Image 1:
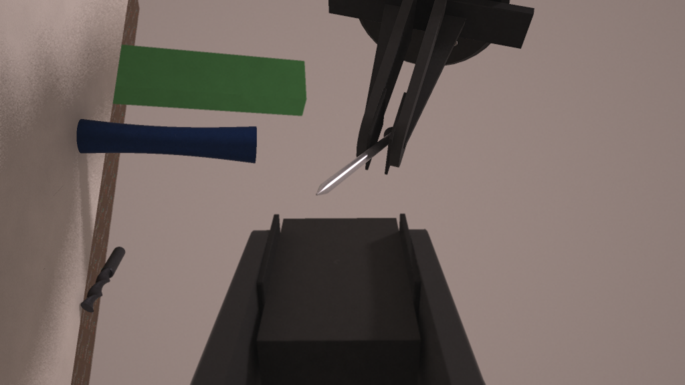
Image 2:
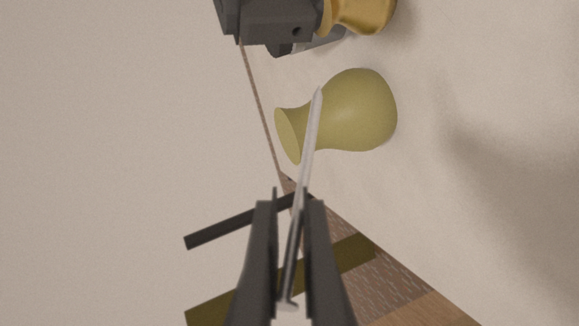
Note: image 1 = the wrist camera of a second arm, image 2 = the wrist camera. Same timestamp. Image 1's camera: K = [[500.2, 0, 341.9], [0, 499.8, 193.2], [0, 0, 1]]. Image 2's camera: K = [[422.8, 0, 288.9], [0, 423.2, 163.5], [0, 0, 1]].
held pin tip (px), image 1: [316, 194]
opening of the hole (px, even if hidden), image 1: [314, 235]
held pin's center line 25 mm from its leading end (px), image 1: [347, 170]
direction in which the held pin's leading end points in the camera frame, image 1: [-0.39, 0.34, -0.86]
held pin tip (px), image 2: [319, 86]
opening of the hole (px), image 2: [297, 31]
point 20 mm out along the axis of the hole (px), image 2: [312, 66]
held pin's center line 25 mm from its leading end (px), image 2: [310, 142]
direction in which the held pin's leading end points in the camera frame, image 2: [0.16, -0.82, 0.55]
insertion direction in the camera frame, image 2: [-0.25, -0.79, 0.56]
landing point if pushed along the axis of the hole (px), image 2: [298, 36]
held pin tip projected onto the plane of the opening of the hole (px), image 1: [311, 242]
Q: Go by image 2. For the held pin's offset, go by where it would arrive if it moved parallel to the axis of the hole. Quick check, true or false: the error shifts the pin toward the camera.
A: False
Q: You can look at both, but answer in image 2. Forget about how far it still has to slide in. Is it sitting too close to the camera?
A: No
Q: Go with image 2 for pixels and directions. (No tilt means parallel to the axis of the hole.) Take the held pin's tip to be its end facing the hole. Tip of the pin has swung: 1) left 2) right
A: 2
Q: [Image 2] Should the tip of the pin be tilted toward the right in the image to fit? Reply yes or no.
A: no
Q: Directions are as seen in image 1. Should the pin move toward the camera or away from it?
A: toward
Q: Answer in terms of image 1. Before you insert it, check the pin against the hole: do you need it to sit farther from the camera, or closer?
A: Closer
